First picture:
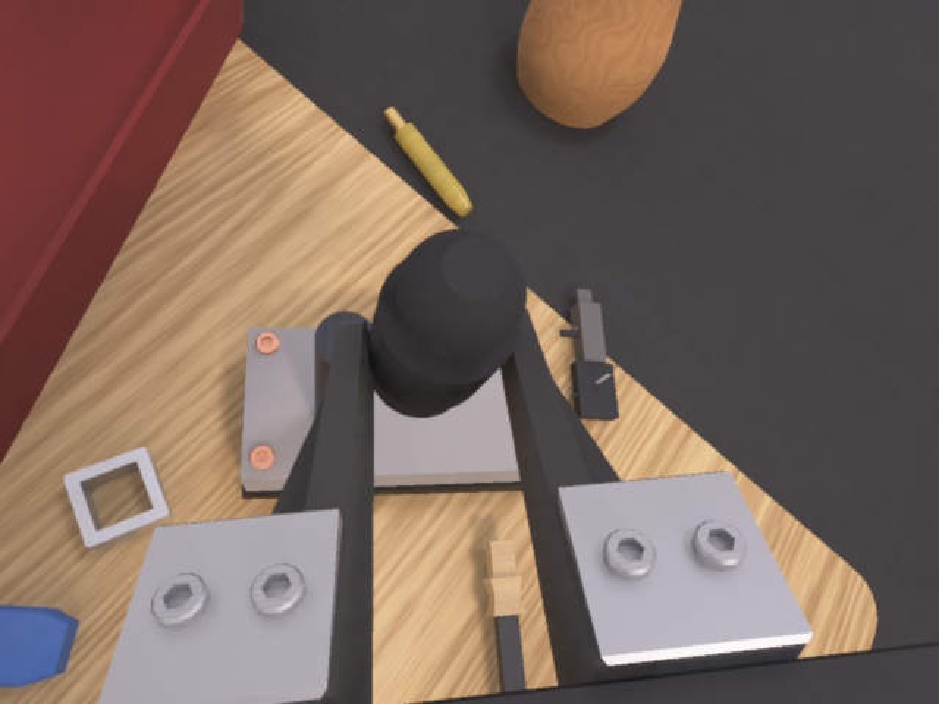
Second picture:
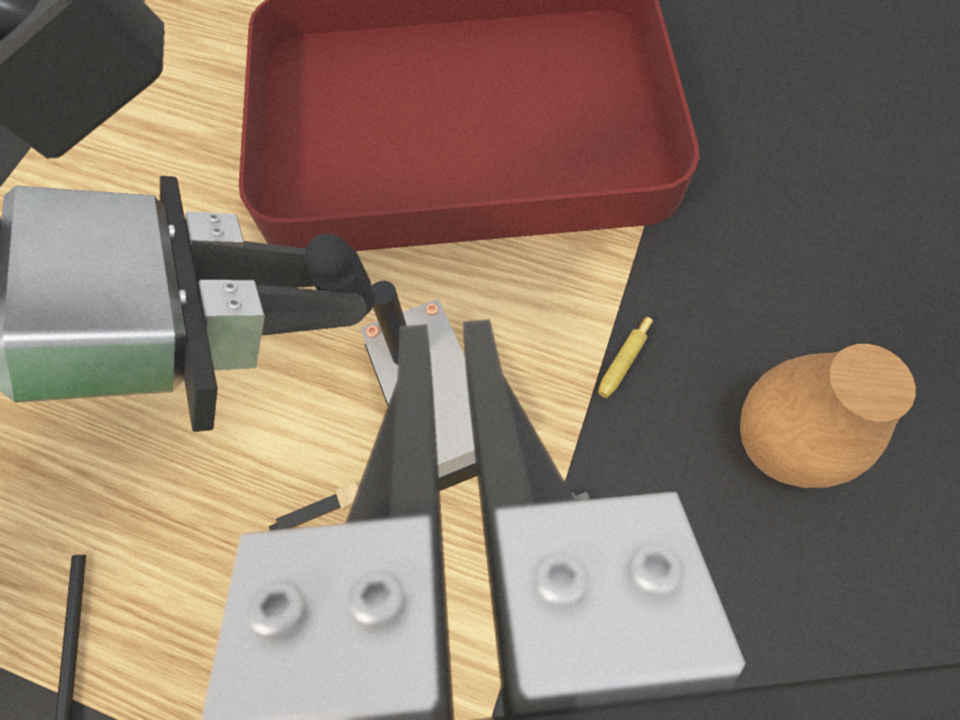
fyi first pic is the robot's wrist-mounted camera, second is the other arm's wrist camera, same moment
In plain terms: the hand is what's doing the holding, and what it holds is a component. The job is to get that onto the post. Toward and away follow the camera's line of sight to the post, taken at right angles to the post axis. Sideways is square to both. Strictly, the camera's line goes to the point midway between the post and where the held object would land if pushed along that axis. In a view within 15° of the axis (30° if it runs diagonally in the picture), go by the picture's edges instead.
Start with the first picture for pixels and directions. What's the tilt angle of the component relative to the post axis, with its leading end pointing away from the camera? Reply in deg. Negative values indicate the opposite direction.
3
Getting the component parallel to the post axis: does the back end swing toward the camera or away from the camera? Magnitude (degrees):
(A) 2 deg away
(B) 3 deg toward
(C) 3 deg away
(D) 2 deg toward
C
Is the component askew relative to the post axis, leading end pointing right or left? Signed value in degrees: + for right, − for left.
-1
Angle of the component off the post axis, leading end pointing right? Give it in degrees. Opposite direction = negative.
-1
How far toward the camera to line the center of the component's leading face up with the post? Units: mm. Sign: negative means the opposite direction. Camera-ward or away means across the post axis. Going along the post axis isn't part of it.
-8.8
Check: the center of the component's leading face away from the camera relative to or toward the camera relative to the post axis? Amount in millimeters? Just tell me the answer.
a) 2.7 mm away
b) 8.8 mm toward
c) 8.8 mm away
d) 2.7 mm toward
b
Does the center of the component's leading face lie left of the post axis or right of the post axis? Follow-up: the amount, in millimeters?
right, 13.9 mm
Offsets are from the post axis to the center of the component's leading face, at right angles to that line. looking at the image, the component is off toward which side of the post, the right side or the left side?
the right side
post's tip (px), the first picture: x=346, y=339
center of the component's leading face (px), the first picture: x=419, y=368
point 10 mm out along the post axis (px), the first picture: x=348, y=317
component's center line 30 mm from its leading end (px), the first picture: x=458, y=298
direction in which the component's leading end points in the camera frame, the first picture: [-0.23, 0.31, 0.92]
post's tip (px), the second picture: x=382, y=292
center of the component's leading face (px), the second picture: x=353, y=301
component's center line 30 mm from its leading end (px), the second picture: x=329, y=258
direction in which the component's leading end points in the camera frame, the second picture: [0.10, 0.42, 0.90]
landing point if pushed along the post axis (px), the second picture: x=362, y=323
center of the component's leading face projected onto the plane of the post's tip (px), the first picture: x=406, y=398
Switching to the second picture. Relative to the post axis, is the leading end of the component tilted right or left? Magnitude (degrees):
right, 4 deg
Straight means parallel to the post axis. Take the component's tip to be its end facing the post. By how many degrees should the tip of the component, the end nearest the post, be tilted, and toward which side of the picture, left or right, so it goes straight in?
4° to the left
